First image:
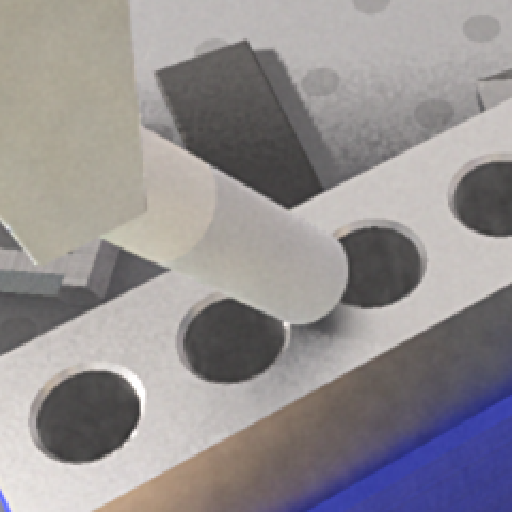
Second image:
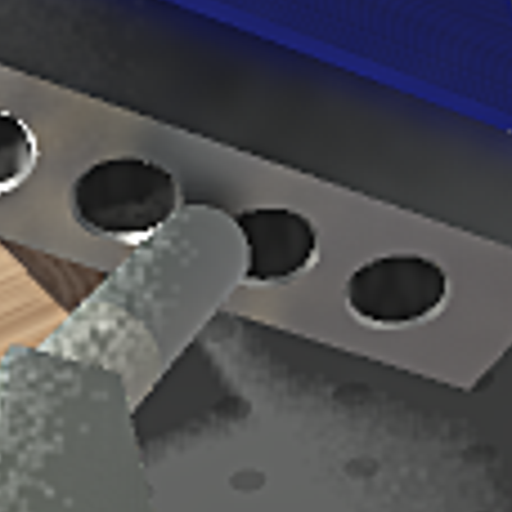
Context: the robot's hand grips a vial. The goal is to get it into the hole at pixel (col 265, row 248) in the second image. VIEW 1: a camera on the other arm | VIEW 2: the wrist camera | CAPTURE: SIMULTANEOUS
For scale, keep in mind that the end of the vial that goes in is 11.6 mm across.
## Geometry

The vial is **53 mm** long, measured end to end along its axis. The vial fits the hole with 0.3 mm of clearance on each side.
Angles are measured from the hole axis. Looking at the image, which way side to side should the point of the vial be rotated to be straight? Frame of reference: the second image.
Left
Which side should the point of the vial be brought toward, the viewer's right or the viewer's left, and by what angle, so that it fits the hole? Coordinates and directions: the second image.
The viewer's left, 25°
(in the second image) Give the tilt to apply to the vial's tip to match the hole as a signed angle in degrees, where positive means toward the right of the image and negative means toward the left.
-25°
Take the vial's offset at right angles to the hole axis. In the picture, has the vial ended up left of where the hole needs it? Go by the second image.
Yes
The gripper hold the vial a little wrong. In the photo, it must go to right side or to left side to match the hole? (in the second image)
Right side
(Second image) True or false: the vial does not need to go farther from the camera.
False
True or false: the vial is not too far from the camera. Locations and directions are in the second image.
True
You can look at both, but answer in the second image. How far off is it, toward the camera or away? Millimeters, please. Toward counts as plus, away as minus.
+4 mm
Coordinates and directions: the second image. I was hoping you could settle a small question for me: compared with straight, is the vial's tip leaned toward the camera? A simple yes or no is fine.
No
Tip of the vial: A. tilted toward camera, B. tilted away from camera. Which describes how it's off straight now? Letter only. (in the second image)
B
